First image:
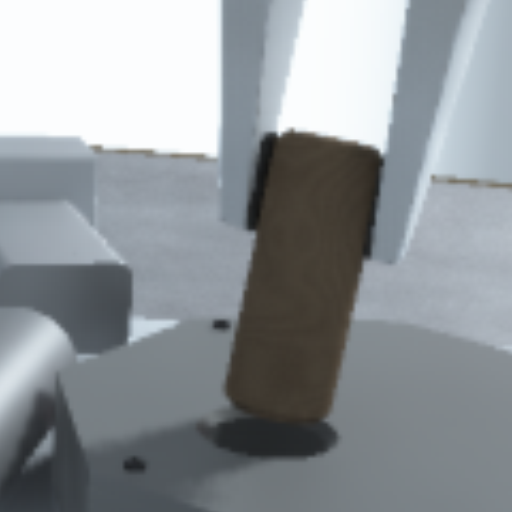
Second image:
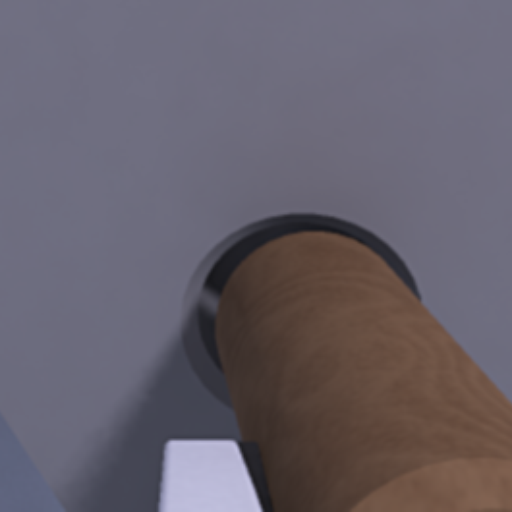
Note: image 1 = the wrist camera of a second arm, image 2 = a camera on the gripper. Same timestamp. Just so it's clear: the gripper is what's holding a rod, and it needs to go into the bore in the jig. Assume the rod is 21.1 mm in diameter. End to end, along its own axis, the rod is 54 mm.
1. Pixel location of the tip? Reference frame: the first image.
(274, 411)
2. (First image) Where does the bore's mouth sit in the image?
(267, 431)
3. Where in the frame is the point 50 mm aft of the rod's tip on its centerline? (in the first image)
(329, 156)
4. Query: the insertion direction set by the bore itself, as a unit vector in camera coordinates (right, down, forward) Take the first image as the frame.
[-0.07, 0.93, 0.37]
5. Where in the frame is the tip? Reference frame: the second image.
(308, 320)
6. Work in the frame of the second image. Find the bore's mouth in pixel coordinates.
(300, 324)
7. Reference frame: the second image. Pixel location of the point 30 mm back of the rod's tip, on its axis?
(380, 452)
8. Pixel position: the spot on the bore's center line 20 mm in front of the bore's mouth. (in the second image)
(323, 434)
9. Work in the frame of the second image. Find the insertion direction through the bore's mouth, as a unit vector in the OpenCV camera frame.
[0.07, -0.26, 0.96]
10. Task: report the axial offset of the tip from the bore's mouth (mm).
3.3 mm
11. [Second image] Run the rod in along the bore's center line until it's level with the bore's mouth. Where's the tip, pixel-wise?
(305, 305)
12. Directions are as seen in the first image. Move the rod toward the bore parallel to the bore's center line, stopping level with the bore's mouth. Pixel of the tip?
(273, 427)
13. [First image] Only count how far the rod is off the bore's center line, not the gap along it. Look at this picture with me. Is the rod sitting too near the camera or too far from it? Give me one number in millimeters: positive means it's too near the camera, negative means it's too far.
-2.2 mm
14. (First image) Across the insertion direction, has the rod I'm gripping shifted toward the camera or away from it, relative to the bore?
It has shifted away from the camera.
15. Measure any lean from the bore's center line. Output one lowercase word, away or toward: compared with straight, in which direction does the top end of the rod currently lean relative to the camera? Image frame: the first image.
away
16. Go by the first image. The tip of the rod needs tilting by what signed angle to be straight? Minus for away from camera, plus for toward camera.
-9°
